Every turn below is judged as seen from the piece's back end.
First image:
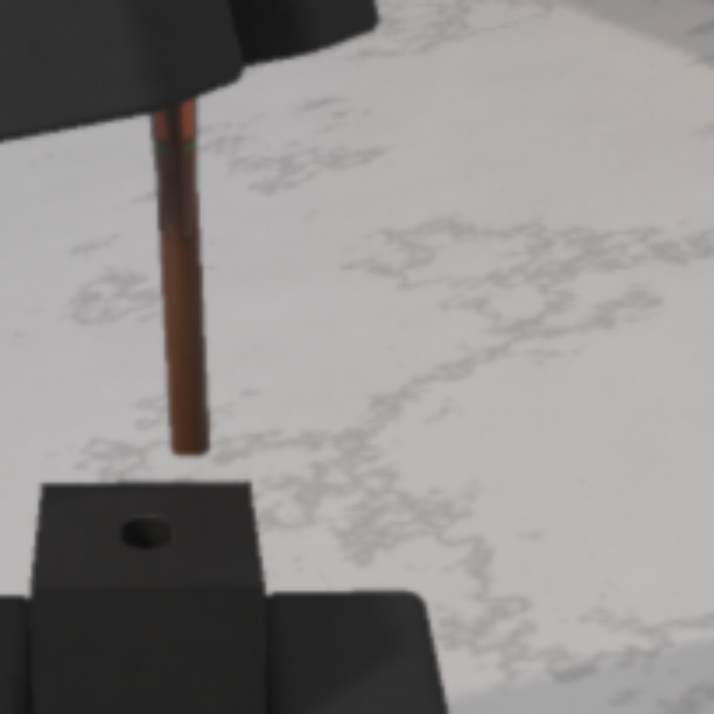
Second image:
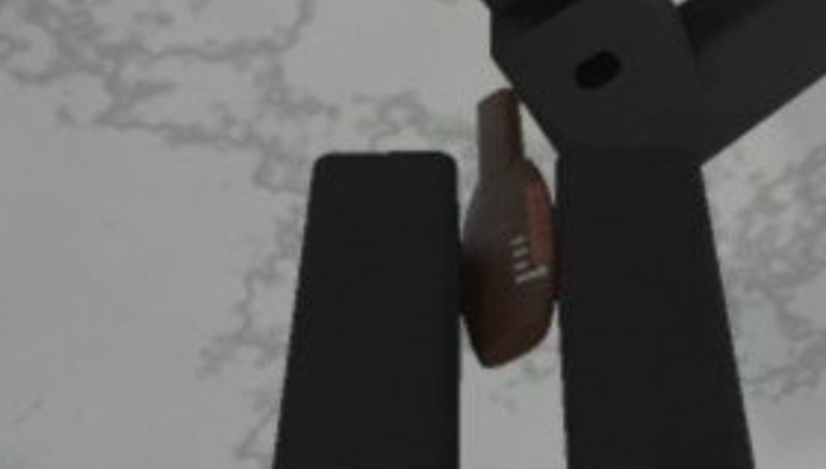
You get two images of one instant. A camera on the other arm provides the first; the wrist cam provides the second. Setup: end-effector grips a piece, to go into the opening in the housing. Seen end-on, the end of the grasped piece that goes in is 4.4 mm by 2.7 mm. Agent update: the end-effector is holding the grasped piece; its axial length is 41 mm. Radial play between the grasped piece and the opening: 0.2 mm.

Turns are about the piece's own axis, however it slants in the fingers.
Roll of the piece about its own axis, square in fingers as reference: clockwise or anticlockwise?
anticlockwise
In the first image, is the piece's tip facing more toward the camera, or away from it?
away
